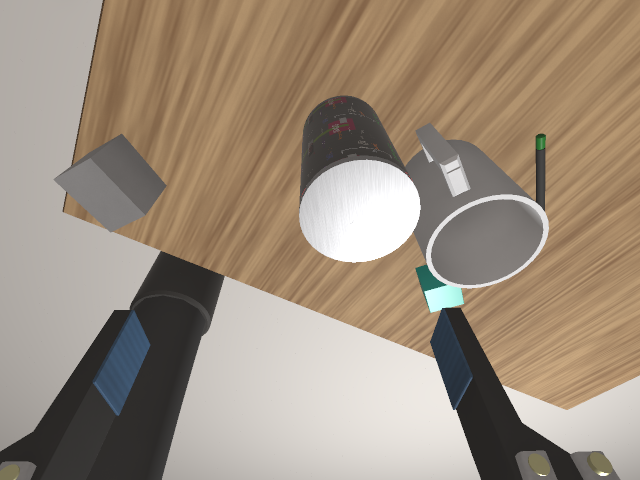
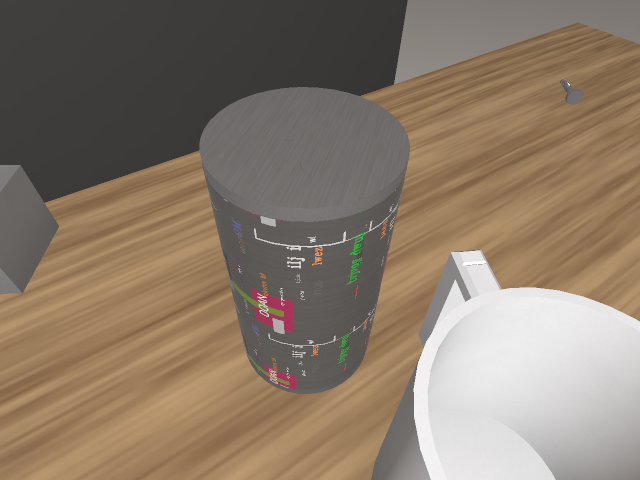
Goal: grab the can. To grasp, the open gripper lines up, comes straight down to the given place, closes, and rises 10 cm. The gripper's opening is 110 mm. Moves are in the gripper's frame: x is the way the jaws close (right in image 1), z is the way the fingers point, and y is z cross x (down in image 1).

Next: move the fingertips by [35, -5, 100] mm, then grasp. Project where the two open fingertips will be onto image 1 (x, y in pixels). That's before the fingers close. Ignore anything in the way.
[265, 188] and [444, 189]

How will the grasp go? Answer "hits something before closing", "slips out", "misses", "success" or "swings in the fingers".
success
